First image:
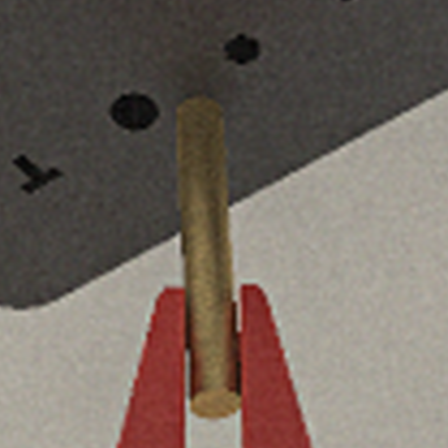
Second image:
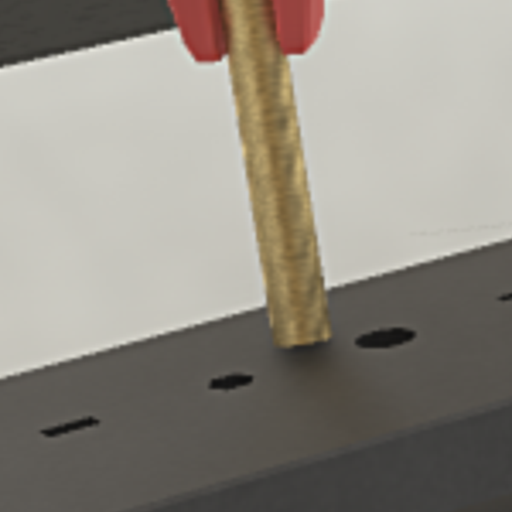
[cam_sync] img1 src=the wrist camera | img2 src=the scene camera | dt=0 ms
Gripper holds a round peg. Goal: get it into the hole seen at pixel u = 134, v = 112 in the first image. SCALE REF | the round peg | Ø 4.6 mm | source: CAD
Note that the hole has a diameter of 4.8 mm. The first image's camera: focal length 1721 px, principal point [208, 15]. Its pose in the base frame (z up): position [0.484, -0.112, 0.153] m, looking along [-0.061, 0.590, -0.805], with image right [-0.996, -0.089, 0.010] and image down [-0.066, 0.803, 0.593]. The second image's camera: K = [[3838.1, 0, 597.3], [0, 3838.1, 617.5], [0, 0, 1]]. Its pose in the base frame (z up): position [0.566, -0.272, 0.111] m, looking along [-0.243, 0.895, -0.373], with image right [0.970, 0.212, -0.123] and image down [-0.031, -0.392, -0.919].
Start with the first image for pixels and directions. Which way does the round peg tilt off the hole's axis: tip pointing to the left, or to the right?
left
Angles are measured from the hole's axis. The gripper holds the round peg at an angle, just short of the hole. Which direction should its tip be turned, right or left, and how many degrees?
Right, 2 degrees
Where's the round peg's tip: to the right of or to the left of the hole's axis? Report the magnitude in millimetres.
right, 6 mm
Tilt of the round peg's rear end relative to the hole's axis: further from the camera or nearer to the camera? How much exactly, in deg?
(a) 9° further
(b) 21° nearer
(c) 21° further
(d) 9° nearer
a
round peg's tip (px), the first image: [198, 112]
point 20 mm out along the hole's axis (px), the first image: [128, 256]
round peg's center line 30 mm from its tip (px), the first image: [214, 375]
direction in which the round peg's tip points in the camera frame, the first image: [-0.05, -0.71, 0.71]
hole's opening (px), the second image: [385, 338]
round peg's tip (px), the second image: [302, 339]
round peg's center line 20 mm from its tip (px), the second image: [261, 79]
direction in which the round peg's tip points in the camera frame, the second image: [0.14, 0.96, 0.23]
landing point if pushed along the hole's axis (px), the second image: [303, 346]
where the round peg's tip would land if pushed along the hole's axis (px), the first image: [198, 109]
